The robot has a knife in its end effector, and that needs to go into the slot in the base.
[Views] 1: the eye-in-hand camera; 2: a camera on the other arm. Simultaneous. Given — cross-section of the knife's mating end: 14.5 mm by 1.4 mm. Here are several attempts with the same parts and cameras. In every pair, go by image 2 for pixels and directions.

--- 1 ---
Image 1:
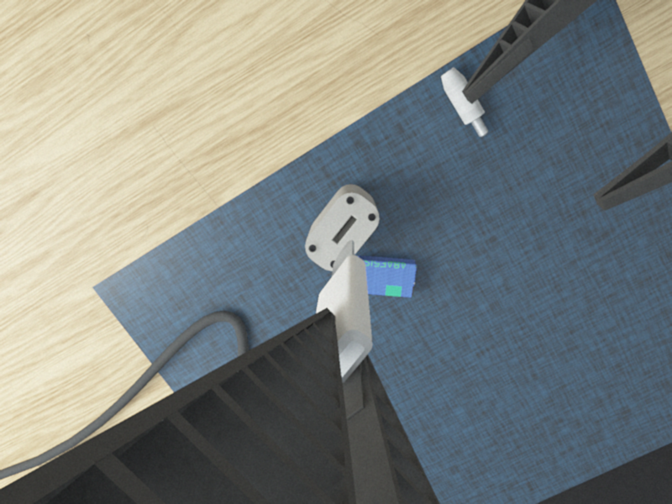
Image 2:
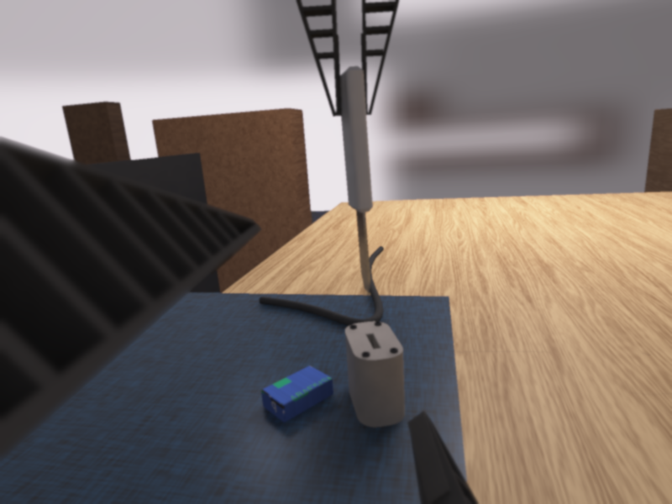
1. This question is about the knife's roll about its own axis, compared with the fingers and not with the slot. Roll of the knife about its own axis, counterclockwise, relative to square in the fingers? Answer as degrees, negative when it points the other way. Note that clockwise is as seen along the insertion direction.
14

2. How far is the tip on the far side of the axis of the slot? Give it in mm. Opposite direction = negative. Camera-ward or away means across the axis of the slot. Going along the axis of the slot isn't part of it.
1.9
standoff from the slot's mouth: 27.9 mm

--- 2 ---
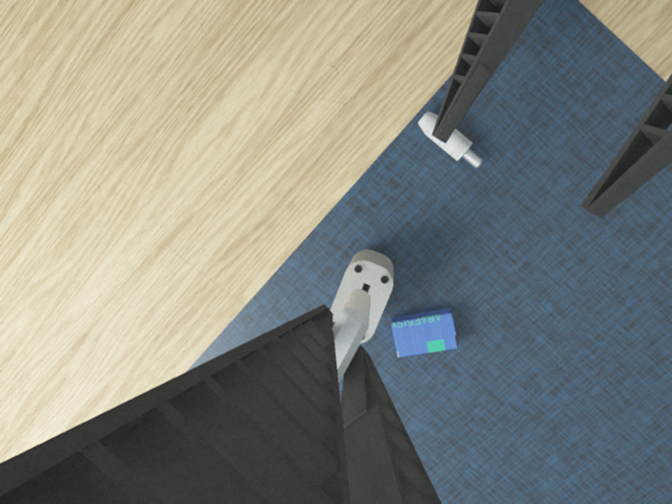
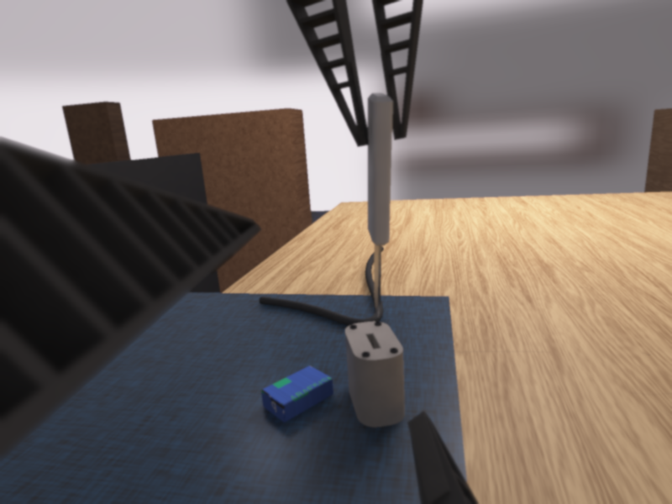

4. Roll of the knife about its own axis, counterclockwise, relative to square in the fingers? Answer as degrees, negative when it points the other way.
22

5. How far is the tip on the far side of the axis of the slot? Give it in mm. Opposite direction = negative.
-0.2
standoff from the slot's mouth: 16.0 mm

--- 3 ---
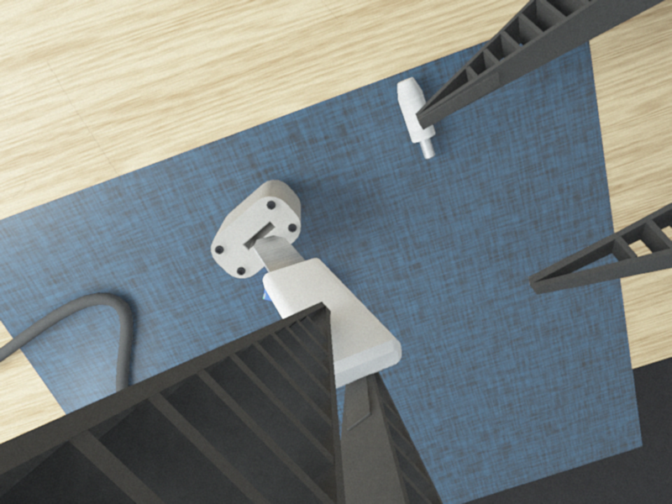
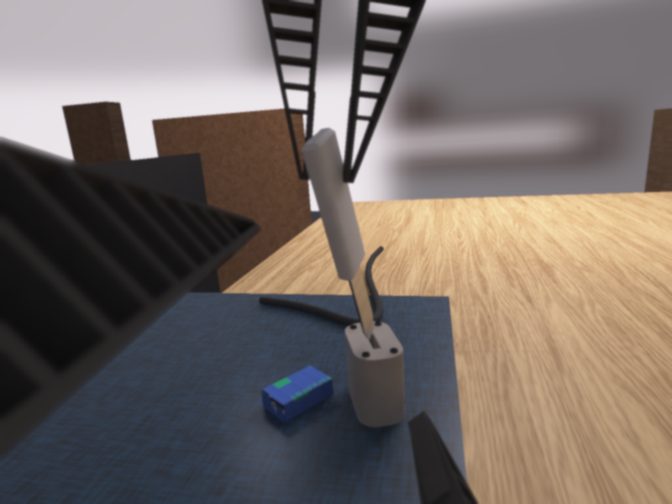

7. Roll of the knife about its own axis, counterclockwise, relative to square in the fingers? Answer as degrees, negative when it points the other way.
-27

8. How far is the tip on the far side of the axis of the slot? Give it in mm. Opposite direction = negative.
-2.9
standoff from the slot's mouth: 5.0 mm

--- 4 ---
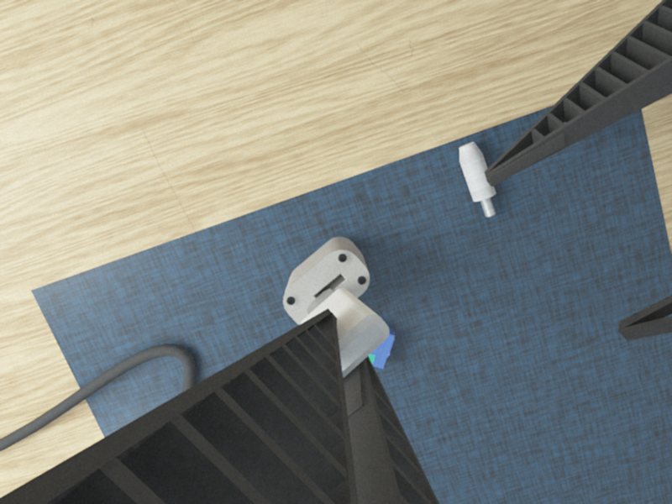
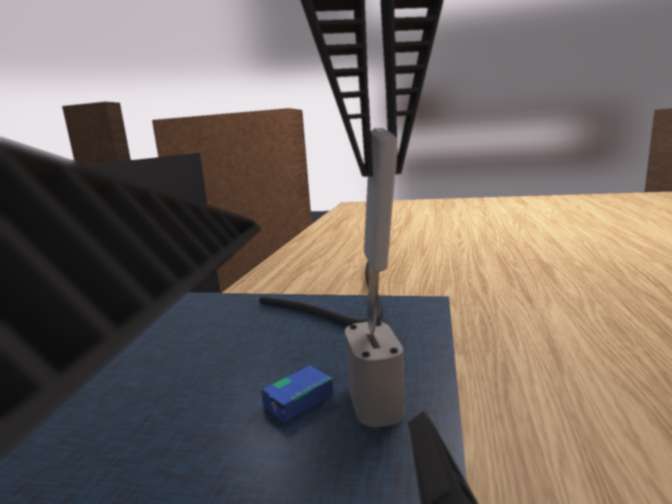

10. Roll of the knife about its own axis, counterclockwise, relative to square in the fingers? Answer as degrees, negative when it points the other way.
0

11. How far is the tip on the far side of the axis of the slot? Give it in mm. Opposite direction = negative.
7.2
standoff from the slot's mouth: 1.8 mm
